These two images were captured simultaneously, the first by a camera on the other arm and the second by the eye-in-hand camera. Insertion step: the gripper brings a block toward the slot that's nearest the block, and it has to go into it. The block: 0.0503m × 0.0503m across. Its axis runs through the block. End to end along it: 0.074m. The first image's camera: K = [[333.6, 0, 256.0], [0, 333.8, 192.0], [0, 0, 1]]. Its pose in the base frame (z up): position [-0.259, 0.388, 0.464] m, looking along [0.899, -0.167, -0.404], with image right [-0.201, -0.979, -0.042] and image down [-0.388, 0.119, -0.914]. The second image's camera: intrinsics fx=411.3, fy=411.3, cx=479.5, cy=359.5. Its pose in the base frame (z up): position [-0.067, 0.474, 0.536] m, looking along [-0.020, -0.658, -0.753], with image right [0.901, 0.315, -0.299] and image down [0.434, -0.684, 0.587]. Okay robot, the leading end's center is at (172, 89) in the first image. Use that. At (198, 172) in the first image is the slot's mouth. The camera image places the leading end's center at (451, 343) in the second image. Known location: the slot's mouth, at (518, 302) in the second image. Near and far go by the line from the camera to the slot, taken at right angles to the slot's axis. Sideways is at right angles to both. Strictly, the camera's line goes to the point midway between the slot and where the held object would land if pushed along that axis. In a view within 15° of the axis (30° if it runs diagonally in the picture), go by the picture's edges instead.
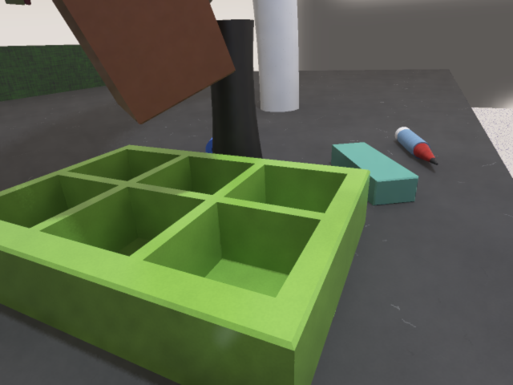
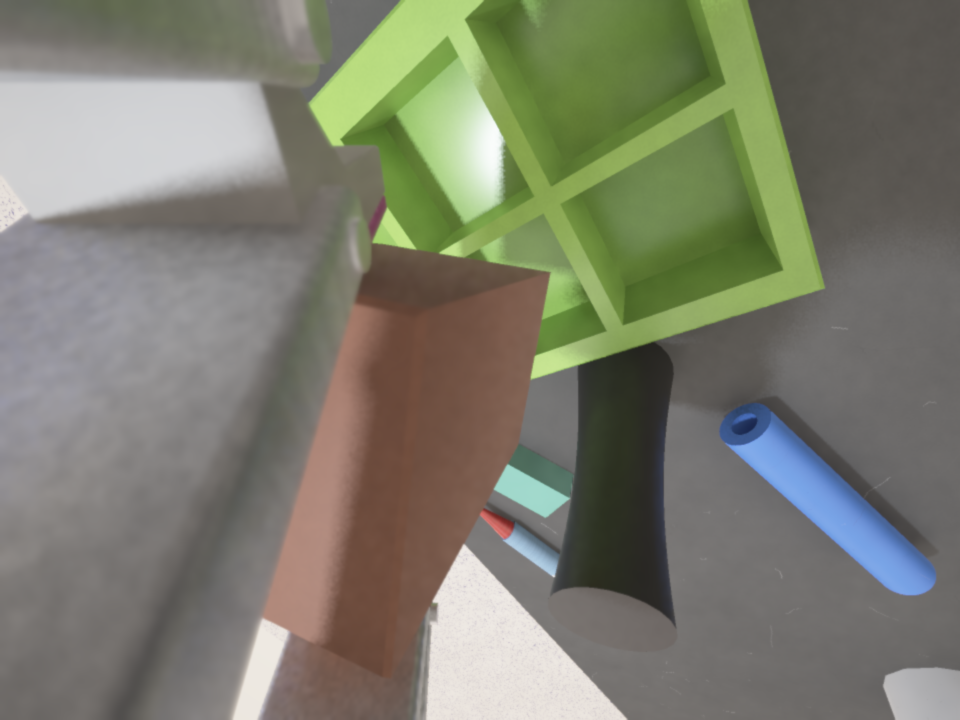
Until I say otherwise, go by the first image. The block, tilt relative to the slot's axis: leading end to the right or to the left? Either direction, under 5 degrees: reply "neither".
right
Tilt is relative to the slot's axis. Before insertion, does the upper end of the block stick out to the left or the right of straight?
left
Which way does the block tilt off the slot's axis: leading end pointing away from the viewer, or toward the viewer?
away
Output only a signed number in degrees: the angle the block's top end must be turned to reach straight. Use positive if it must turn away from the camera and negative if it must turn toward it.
10
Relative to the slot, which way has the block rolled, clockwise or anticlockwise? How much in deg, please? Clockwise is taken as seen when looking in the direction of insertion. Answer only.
35 degrees clockwise
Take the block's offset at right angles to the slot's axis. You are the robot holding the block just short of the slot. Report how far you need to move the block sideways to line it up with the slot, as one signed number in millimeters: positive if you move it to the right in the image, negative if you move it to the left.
+8.2 mm
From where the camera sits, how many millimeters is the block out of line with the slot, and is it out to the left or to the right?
8.2 mm, to the left
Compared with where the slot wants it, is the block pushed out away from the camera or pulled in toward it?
Pulled in
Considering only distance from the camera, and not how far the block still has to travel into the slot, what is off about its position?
It is too close to the camera
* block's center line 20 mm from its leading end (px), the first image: (152, 50)
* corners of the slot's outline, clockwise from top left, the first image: (135, 182), (188, 156), (255, 163), (212, 195)
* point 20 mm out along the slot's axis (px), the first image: (194, 140)
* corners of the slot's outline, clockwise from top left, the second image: (433, 274), (543, 213), (606, 331), (499, 368)
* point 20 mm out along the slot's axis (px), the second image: (505, 328)
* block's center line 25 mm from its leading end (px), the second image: (410, 365)
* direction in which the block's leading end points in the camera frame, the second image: [0.32, -0.25, 0.91]
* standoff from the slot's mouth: 49.8 mm
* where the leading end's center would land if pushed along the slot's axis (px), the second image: (496, 271)
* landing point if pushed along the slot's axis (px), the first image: (185, 181)
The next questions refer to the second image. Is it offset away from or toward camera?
Toward
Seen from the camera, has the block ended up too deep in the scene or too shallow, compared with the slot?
Too shallow
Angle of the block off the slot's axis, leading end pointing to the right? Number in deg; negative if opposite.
11
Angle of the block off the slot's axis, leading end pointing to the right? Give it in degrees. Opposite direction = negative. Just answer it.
11
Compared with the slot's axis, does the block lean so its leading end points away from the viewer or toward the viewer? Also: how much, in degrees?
19 degrees away
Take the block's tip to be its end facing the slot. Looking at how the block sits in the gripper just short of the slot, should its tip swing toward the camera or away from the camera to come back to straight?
Its tip should swing 19° toward the camera.
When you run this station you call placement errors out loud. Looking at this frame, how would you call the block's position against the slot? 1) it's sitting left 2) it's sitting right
1
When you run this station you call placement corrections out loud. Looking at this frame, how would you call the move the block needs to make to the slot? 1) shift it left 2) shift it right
2
